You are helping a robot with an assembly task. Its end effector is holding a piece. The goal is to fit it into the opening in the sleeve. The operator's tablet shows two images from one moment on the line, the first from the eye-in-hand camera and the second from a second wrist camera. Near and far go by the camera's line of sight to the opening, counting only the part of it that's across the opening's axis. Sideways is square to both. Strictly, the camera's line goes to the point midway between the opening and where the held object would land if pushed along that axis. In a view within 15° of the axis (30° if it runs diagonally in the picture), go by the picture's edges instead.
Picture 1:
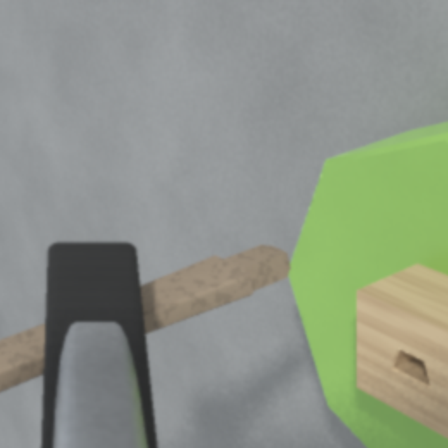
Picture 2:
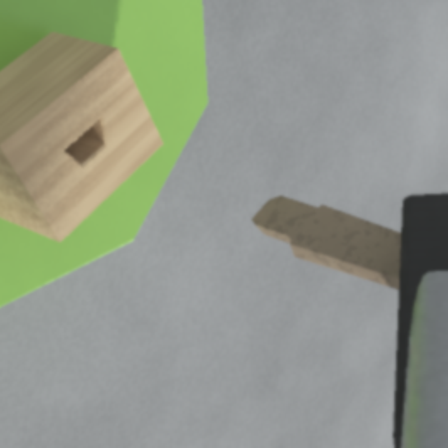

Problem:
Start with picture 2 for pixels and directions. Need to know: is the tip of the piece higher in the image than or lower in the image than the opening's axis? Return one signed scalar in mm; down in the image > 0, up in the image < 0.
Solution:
1.3

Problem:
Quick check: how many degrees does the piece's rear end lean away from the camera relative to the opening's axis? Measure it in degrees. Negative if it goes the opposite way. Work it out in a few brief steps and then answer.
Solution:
Tip at x=262, y=214
10 mm back along its center line: x=331, y=238
If it were straight, that would be at x=331, y=238
The difference has a component of 0.2 px farther from the camera
At about 4.81 px/mm, that's 0.2 / 4.81 = 0.0 mm
Its rear end leans asin(0.0 / 10) = 0° that way
Answer: 0

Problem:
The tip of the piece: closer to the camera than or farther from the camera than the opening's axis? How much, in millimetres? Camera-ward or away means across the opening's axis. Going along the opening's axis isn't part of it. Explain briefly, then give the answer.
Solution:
Picture 2: tip at x=262, y=214, opening at x=89, y=144
Picture 1: tip at x=280, y=256, opening at x=410, y=366
Let g be the gap along the axis, d the offset away from picture 2's camera, and s the offset downward in picture 2
s ≈ 1.3 mm
In picture 2 it looks 20.4 mm out along the axis: 0.68 g + 0.73 d - 0.01 s = 20.4
In picture 1 it looks -16.8 mm across the axis (down is positive): -0.99 d + 0.16 s = -16.8
Solving: g = 11.6 mm, d = 17.2 mm
Answer: 17.2 mm farther
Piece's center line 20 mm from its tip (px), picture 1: x=133, y=313
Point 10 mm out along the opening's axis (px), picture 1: x=347, y=398
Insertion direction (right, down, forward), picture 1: [0.85, -0.27, 0.44]
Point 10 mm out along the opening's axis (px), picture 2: x=157, y=167
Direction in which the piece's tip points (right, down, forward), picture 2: [-0.86, -0.22, 0.47]
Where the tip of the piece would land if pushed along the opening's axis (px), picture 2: x=189, y=190
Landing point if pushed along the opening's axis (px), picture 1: x=353, y=227

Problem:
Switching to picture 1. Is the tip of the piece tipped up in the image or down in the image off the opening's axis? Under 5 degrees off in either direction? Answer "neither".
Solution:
neither
